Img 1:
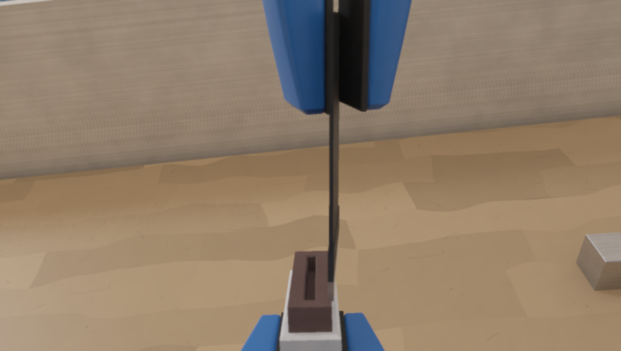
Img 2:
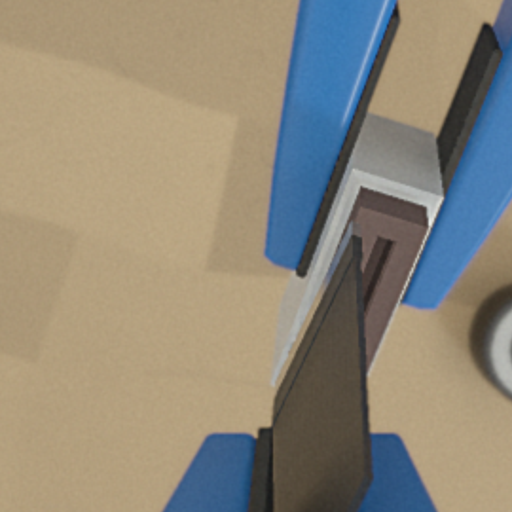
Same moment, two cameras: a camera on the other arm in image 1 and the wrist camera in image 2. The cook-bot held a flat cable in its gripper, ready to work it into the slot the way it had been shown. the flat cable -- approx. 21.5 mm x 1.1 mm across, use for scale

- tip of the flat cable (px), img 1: [333, 270]
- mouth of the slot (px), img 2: [353, 320]
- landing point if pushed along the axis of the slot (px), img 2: [317, 297]
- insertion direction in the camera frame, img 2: [0.03, -0.37, 0.93]
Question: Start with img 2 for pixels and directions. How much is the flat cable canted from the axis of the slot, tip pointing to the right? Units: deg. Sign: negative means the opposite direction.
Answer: -1
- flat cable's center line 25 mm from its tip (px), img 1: [334, 153]
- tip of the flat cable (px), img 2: [317, 304]
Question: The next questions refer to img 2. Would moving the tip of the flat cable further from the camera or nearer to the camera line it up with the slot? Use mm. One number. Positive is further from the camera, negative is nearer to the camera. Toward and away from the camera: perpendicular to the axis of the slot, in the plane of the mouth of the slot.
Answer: +3
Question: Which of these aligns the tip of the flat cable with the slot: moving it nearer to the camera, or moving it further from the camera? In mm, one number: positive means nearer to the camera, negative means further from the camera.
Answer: -3
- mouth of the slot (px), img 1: [310, 275]
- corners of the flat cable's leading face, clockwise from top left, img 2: [351, 220], [360, 224], [284, 385], [274, 382]
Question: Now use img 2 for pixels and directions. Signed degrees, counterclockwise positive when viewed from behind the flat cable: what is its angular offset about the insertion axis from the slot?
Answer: -5
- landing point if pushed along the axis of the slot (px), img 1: [334, 277]
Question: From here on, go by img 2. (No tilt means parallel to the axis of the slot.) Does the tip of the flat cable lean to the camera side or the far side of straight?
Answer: It leans to the far side, by 8°.
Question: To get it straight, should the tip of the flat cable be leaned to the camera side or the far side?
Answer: Lean it 8° to the camera side.
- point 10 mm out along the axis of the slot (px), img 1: [309, 229]
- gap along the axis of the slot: 2 mm
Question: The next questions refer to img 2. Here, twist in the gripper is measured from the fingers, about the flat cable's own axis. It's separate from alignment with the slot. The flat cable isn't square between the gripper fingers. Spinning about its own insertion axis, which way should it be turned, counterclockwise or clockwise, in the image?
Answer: counterclockwise
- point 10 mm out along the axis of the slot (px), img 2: [352, 373]
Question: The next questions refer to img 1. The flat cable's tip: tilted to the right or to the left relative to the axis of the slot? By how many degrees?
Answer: left, 1°
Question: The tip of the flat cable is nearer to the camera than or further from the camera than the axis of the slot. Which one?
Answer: nearer
